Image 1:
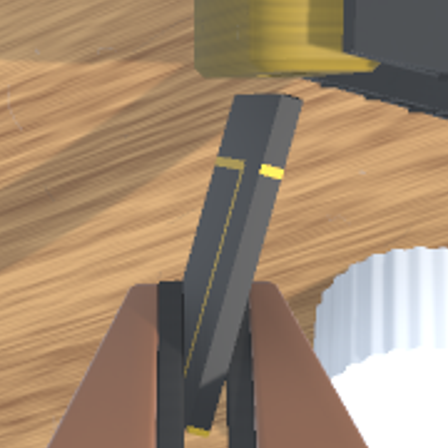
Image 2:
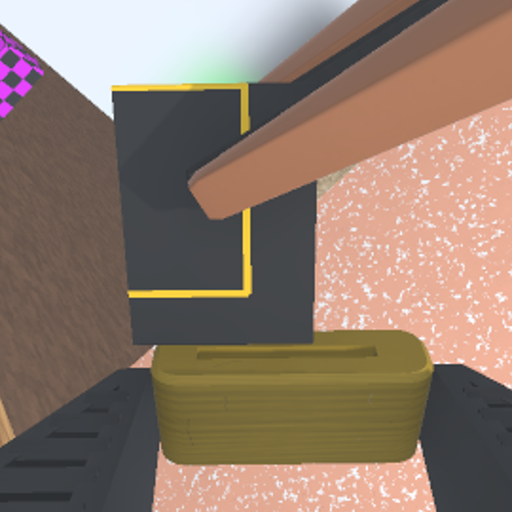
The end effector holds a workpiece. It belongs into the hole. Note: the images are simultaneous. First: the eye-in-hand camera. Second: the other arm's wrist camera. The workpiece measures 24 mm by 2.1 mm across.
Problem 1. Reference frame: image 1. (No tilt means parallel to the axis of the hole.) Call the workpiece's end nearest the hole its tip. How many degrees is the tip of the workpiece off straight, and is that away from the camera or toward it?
3°, away from the camera
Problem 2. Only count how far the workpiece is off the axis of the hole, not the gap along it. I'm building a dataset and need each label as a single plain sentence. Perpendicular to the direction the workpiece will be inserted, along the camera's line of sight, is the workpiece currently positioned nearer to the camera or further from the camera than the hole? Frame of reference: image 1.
It is positioned further from the camera.
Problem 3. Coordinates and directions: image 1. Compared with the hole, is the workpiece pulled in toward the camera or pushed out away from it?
Pushed out
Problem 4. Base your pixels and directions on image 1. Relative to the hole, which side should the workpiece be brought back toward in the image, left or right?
Right
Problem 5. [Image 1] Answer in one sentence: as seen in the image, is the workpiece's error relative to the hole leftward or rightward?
Its error is leftward.
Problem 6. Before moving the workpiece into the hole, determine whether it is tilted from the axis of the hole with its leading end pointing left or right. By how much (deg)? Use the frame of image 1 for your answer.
Right, 16°
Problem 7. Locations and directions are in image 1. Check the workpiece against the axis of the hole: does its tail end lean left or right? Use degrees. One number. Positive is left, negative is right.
16
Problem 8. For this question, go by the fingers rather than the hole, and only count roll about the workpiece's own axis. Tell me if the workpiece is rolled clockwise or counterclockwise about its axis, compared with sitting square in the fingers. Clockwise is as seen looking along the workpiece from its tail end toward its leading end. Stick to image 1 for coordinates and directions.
Clockwise
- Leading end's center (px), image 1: (267,96)
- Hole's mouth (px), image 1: (282,75)
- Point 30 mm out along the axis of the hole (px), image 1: (284,398)
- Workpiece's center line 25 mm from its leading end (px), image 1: (197,345)
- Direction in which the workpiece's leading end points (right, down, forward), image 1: [0.27, -0.96, -0.03]
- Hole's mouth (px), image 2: (286,352)
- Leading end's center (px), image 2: (223,342)
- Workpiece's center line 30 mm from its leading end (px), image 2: (216,102)
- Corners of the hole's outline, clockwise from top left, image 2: (197,347), (374,345), (378,356), (196,359)
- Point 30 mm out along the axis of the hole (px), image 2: (293,128)
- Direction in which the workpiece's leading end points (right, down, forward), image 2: [0.01, 0.94, 0.35]
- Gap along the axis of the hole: 0.19 cm
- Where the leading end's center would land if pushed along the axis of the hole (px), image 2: (223,353)
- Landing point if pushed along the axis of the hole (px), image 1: (267,76)
